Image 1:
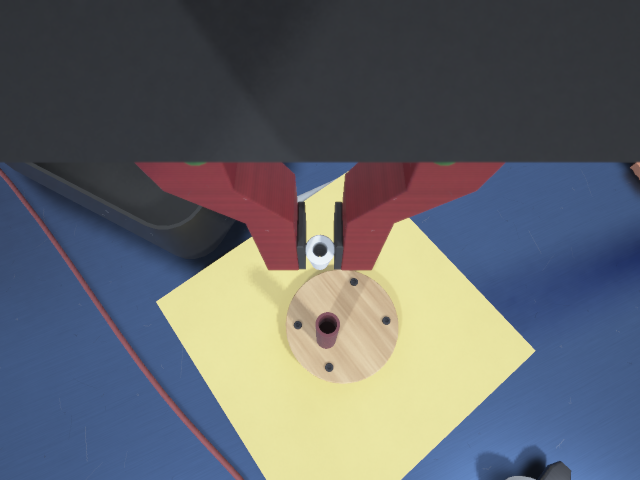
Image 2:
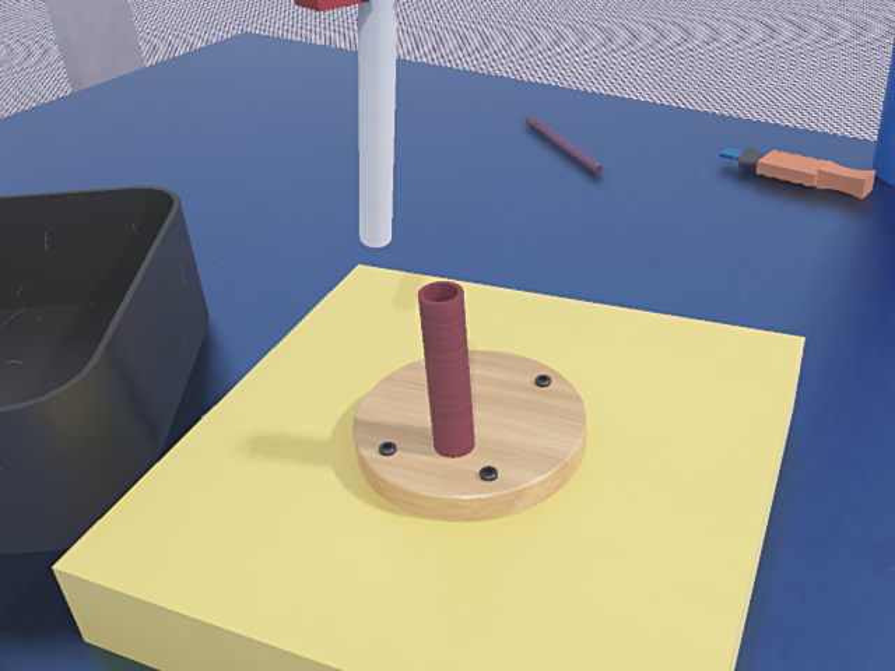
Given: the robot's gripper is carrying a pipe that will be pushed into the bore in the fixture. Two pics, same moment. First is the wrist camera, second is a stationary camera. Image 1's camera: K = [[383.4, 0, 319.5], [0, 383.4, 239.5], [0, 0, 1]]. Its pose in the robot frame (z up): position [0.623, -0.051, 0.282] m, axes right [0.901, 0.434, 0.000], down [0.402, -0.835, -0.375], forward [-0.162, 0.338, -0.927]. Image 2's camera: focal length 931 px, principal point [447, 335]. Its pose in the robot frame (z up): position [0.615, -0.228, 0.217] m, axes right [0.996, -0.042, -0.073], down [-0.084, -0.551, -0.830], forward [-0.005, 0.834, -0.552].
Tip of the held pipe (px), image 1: [319, 261]
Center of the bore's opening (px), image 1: [327, 324]
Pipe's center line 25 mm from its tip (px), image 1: [319, 258]
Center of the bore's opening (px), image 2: [440, 292]
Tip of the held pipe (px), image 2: [375, 236]
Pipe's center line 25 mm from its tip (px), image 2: [376, 165]
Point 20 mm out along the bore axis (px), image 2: [434, 223]
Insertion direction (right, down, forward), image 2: [0.07, 0.83, 0.55]
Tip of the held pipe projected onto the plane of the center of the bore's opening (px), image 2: [377, 249]
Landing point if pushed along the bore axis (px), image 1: [319, 263]

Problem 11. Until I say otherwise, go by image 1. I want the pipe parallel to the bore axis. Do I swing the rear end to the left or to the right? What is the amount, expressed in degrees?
0°

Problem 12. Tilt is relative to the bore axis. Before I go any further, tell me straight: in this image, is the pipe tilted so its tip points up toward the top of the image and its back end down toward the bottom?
Yes

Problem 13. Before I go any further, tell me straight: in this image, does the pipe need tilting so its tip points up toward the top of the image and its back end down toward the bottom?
No

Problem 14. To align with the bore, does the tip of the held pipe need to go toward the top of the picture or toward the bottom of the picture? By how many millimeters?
31.4 mm down

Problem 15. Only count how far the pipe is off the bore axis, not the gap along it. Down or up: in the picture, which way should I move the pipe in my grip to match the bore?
down

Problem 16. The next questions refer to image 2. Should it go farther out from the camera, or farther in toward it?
Farther in toward the camera, 27.4 mm.

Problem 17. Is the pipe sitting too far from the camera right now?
Yes
